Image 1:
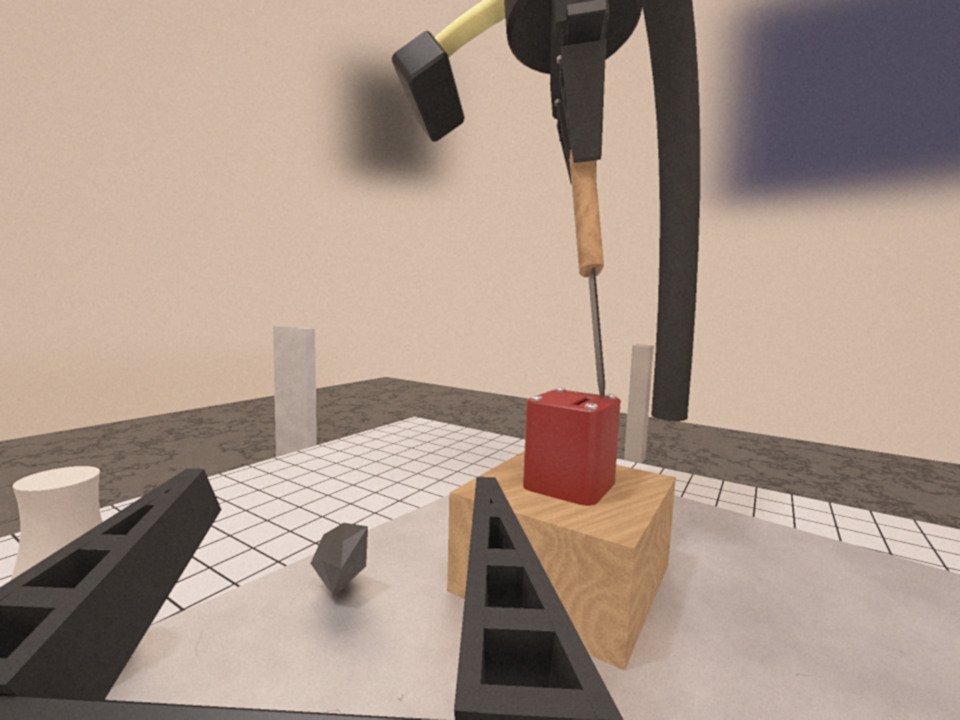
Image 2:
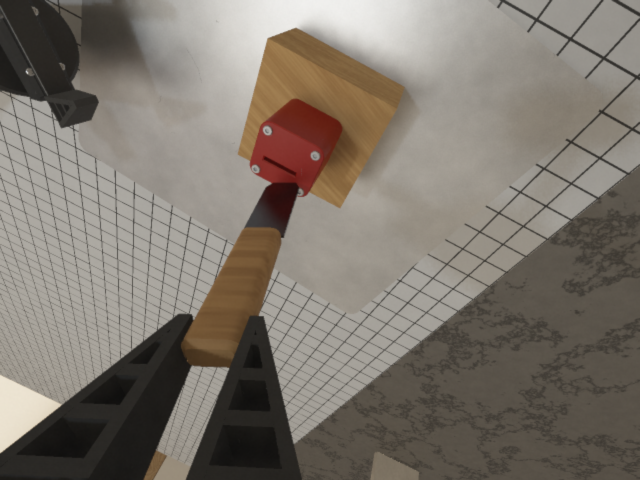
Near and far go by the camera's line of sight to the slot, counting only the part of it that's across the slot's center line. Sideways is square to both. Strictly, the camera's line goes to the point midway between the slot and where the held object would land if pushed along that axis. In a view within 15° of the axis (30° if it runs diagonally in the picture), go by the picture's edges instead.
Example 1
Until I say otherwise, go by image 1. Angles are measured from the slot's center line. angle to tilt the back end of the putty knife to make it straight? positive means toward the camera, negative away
+12°
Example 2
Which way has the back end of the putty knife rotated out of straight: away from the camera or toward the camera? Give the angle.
Away from the camera, 12°
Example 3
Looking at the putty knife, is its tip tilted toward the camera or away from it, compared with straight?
toward
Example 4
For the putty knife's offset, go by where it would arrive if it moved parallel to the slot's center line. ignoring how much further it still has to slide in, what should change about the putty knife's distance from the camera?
make it closer
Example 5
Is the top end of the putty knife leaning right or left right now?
Left
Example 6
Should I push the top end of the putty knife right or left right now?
Right
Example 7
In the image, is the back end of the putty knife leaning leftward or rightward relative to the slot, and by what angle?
Leftward, 8°
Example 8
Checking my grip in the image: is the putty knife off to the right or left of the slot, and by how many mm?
Right, 9.9 mm
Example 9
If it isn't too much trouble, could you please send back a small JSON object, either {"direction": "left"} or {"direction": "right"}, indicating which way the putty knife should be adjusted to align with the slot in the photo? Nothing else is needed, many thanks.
{"direction": "left"}
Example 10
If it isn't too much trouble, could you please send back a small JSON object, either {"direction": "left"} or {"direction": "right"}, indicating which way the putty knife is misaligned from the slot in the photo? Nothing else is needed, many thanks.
{"direction": "right"}
